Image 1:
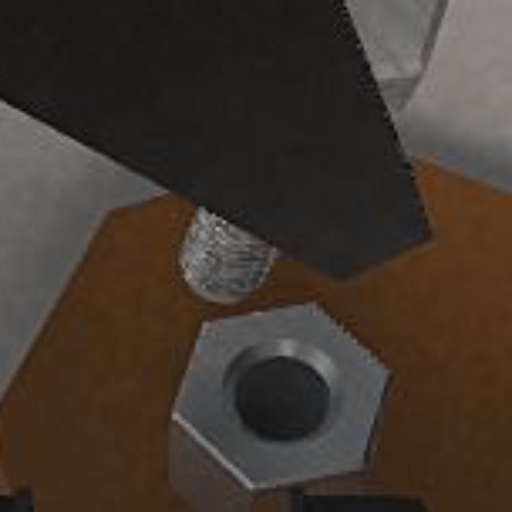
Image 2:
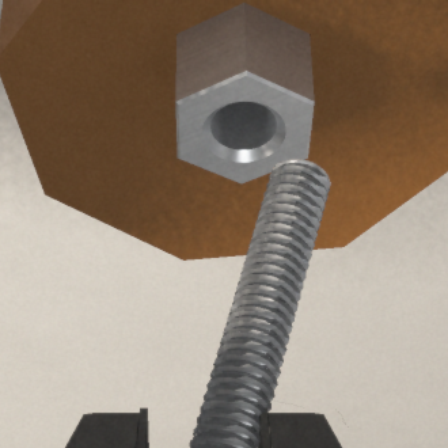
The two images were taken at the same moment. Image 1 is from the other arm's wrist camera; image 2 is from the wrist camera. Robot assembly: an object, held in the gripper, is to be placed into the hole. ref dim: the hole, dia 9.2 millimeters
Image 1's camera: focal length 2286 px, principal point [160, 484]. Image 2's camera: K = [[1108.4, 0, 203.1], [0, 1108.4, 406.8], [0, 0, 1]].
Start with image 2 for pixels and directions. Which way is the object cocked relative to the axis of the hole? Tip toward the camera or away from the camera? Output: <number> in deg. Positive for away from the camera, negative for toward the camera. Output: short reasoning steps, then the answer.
If it were straight, the object would be seen about 48° from end-on
It's seen about 52° from end-on
Its back end leans 52 - 48 = 4° away from the camera, so its tip points toward the camera
So: -4
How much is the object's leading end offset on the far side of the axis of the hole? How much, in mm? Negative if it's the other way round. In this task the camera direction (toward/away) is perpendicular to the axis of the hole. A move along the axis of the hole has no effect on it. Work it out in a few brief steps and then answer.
Image 2: tip at [301, 177], hole at [243, 132]
Image 1: tip at [222, 263], hole at [283, 391]
Let g be the gap along the axis, d the offset away from image 2's camera, and s the offset to the right in image 2
s ≈ 7.3 mm
In image 2 it looks 5.8 mm out along the axis: 0.71 g + 0.7 d - 0.02 s = 5.8
In image 1 it looks -6.8 mm across the axis (right is positive): 0.9 d - 0.43 s = -6.8
Solving: g = 12.4 mm, d = -4.1 mm
So: -4.1
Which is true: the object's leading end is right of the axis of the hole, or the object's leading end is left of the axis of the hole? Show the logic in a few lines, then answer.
Tip at [301, 177], hole at [243, 132]
Gap along the axis ≈ 12.4 mm
Pushed straight in, it lands at [297, 107]
Its miss has a component of 54.2 px right
Scale that way ≈ 7.41 px/mm
Offset = 54.2 / 7.41 = 7.3 mm
So: Right
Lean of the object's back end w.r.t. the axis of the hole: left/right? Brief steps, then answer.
Tip at [301, 177]
30 mm back along its center line: [244, 377]
If it were straight, that would be at [313, 376]
The difference has a component of 68.7 px left
At about 8.71 px/mm, that's 68.7 / 8.71 = 7.9 mm
Its back end leans asin(7.9 / 30) = 15° that way, so its tip points right
So: Left
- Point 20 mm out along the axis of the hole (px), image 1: [298, 269]
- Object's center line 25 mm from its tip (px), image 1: [276, 152]
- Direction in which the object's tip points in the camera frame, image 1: [-0.15, 0.26, 0.96]
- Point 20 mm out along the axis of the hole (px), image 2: [246, 247]
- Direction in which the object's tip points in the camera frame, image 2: [0.26, -0.86, 0.43]
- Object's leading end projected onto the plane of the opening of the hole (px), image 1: [216, 338]
